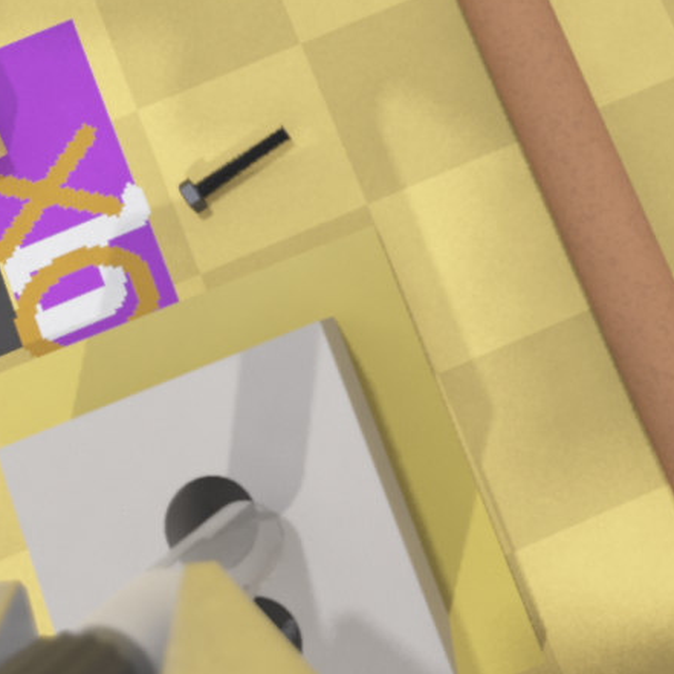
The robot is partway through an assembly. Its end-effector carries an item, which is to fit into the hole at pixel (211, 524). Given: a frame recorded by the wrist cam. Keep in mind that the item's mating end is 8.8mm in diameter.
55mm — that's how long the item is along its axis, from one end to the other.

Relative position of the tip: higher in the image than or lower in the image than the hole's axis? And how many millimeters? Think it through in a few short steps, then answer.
Tip at (247, 540), hole at (211, 524)
Gap along the axis ≈ 5.1 mm
Pushed straight in, it lands at (254, 529)
Its miss has a component of 5.2 px toward the bottom of the picture
Scale that way ≈ 9.09 px/mm
Offset = 5.2 / 9.09 = 0.6 mm
So: 0.6 mm lower
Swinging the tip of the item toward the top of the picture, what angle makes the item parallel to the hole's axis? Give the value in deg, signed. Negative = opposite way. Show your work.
Tip at (247, 540)
30 mm back along its center line: (151, 637)
If it were straight, that would be at (189, 634)
The difference has a component of 4.0 px toward the bottom of the picture
At about 13.37 px/mm, that's 4.0 / 13.37 = 0.3 mm
Its rear end leans asin(0.3 / 30) = 1° that way, so its tip points toward the top of the picture
So: -1
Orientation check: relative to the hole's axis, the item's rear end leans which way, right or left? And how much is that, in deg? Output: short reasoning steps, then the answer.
Tip at (247, 540)
30 mm back along its center line: (151, 637)
If it were straight, that would be at (189, 634)
The difference has a component of 37.7 px left
At about 12.54 px/mm, that's 37.7 / 12.54 = 3.0 mm
Its rear end leans asin(3.0 / 30) = 6° that way, so its tip points right
So: 6° left
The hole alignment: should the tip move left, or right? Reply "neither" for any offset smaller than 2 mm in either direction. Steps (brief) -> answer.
Tip at (247, 540), hole at (211, 524)
Gap along the axis ≈ 5.1 mm
Pushed straight in, it lands at (254, 529)
Its miss has a component of 43.0 px right
Scale that way ≈ 8.67 px/mm
Offset = 43.0 / 8.67 = 5.0 mm
So: Left
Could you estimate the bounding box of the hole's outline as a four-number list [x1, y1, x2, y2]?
[164, 475, 258, 574]
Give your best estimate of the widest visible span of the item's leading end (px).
75
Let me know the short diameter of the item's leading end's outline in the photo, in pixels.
70
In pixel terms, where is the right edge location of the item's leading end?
(282, 541)
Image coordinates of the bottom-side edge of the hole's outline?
(210, 574)
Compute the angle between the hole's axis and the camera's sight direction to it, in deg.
16
